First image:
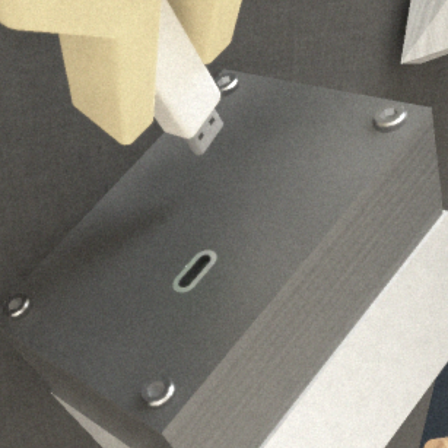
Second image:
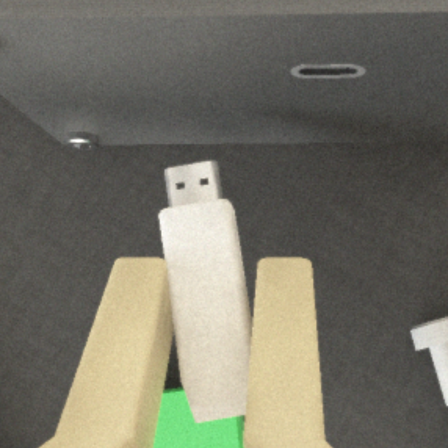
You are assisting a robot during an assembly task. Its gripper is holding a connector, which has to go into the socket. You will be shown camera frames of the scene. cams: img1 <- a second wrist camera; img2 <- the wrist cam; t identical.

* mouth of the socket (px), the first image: (194, 271)
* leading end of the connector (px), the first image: (209, 138)
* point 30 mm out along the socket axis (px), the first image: (129, 147)
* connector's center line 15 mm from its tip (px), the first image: (173, 82)
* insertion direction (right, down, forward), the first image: [0.37, 0.54, 0.76]
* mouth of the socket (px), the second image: (328, 71)
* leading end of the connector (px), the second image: (190, 165)
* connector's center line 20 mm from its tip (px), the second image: (209, 292)
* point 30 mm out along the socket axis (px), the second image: (328, 279)
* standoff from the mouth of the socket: 1.1 cm
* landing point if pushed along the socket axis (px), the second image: (193, 96)
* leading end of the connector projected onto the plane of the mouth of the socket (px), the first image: (227, 182)

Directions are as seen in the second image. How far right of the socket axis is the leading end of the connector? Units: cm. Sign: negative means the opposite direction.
-2.0

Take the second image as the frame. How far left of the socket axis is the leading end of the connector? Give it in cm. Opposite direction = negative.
2.0

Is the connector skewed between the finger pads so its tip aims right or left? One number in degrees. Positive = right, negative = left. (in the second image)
-10

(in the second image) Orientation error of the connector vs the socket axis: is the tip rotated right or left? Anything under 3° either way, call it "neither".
left

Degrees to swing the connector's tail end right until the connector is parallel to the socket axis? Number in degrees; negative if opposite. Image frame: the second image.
-10

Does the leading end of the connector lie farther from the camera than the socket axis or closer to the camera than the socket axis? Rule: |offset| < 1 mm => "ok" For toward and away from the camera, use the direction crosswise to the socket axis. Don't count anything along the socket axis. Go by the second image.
farther

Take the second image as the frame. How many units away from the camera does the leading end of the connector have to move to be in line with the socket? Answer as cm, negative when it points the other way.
-1.2

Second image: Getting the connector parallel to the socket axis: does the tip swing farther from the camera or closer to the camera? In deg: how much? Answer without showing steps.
2° closer

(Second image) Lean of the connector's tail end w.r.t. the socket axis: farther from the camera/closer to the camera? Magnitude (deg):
2° closer

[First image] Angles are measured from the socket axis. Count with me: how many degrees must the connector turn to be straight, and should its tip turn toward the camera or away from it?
6 degrees, toward the camera.

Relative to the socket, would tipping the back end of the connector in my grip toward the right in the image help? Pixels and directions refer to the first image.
Yes

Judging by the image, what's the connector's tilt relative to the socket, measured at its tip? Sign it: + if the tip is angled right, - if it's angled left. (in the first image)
8°
